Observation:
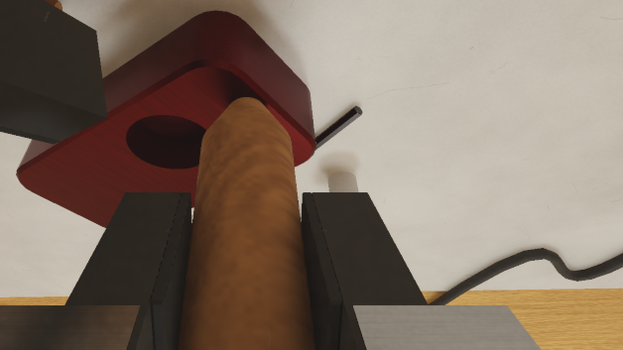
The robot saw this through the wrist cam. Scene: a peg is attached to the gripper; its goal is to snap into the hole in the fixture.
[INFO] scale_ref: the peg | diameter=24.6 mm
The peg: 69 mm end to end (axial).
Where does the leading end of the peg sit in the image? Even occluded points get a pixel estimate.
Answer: (246, 111)
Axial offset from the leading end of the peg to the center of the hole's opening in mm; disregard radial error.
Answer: 0.9 mm
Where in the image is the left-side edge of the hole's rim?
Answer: (125, 138)
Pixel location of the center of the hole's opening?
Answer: (170, 144)
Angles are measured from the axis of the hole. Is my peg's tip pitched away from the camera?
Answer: Yes.
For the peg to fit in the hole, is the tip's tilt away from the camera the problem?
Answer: Yes
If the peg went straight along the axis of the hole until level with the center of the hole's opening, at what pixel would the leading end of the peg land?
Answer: (246, 109)
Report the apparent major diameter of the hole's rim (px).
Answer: 89 px
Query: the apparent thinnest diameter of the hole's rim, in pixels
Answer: 53 px
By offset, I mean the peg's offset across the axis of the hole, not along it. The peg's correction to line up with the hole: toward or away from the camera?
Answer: Away
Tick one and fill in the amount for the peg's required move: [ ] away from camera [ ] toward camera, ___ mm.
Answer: Away from camera, 21.5 mm
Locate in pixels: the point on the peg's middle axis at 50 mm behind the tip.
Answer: (246, 272)
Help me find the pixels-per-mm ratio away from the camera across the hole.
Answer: 1.8
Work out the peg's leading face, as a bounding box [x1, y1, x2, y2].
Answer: [227, 97, 265, 125]
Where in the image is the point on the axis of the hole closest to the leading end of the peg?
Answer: (170, 146)
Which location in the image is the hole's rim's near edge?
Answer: (171, 115)
